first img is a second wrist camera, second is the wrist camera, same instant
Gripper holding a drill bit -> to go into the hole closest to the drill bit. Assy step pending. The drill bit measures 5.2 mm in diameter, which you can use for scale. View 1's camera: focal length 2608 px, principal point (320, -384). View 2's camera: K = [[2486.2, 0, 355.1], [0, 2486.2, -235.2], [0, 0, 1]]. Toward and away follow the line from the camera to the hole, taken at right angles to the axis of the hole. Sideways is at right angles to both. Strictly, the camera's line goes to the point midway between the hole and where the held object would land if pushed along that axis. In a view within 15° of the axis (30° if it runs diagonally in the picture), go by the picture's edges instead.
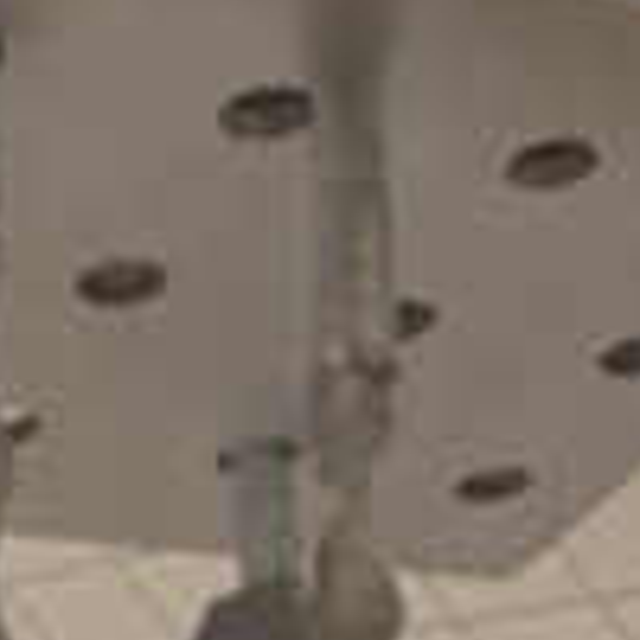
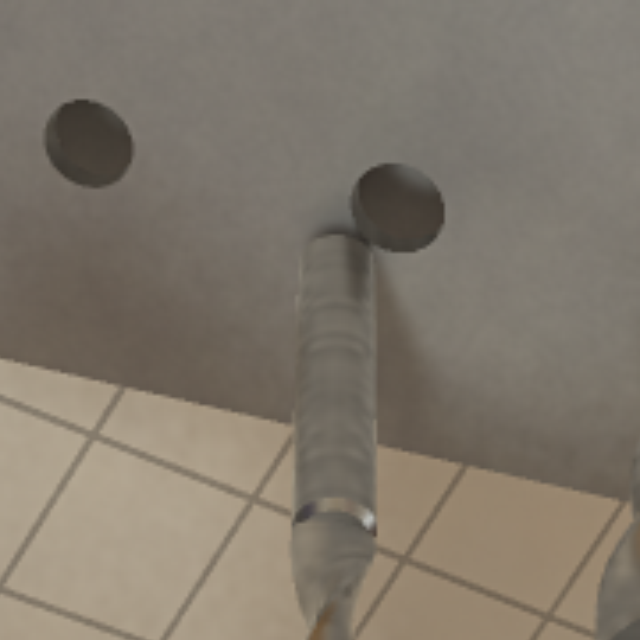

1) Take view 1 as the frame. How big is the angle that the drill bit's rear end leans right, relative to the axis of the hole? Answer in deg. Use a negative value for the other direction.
-6
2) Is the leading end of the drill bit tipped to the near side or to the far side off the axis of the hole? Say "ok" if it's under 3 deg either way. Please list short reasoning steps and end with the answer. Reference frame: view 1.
If it were straight, the drill bit would be seen about 58° from end-on
It's seen about 39° from end-on
Its rear end leans 58 - 39 = 19° to the near side, so its leading end points to the far side
Answer: far side
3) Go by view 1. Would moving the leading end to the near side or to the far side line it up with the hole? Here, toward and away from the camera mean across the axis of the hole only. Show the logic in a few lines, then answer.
View 1: leading end at (349, 98), hole at (267, 114)
View 2: leading end at (336, 259), hole at (397, 208)
Let g be the gap along the axis, d the offset away from view 1's camera, and s the offset to the right in view 1
s ≈ 5.4 mm
In view 1 it looks -0.2 mm out along the axis: 0.85 g + 0.53 d - 0.01 s = -0.2
In view 2 it looks 5.1 mm out along the axis: 0.47 g - 0.54 d + 0.7 s = 5.1
Solving: g = 0.9 mm, d = -1.7 mm
Answer: far side
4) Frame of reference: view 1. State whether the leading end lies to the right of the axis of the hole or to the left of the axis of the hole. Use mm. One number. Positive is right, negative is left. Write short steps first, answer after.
Leading end at (349, 98), hole at (267, 114)
Gap along the axis ≈ 0.8 mm
Pushed straight in, it lands at (347, 87)
Its miss has a component of 82.8 px right
Scale that way ≈ 15.2 px/mm
Offset = 82.8 / 15.2 = 5.4 mm
Answer: 5.4
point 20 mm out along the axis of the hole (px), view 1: (307, 395)
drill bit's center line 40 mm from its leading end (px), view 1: (356, 595)
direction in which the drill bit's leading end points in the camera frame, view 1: [0.00, -0.48, 0.88]
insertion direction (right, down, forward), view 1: [-0.14, -0.72, 0.68]
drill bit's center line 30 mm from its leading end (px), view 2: (333, 596)
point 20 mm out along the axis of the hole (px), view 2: (323, 346)
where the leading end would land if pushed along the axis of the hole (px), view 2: (339, 254)
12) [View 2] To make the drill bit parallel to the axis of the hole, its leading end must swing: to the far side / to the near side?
far side
